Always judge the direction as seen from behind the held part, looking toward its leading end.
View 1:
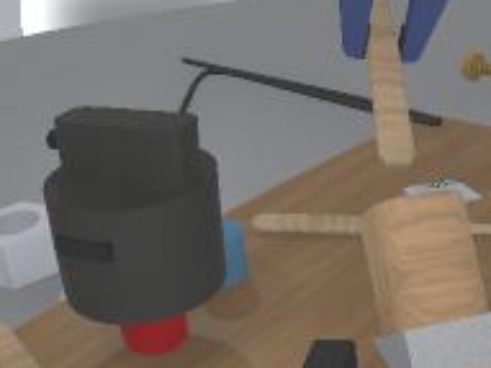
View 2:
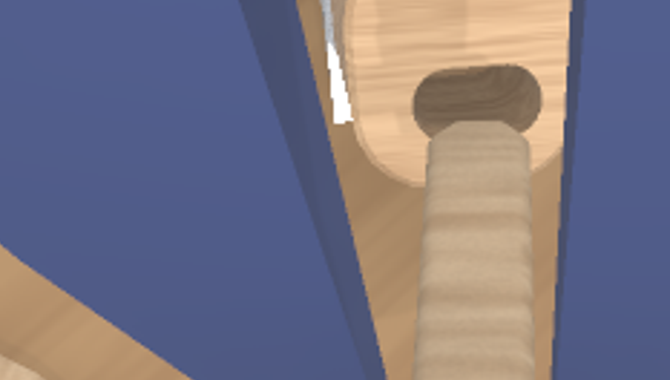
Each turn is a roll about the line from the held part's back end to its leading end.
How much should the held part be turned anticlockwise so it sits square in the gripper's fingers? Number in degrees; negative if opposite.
0.0
